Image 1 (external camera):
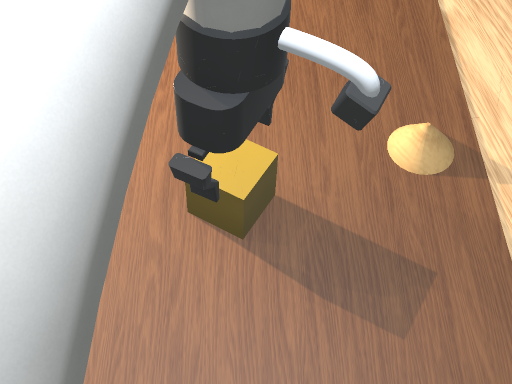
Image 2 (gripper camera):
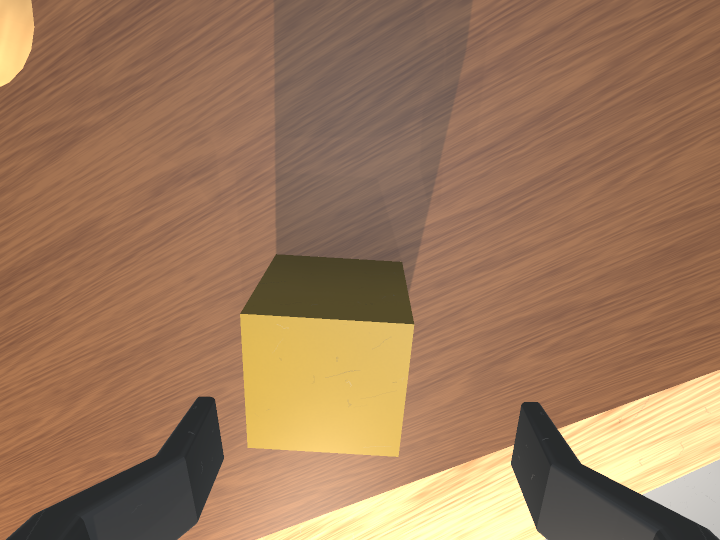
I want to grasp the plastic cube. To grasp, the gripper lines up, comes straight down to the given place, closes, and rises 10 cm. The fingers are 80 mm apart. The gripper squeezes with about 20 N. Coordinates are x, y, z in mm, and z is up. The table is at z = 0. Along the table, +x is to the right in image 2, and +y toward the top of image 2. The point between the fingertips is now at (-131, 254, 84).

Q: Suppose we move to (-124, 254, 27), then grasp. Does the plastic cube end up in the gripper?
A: No

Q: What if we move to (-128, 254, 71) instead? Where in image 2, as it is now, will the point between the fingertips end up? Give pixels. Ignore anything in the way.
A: (377, 402)

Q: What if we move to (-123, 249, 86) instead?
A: (395, 454)

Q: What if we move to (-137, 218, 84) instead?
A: (344, 526)
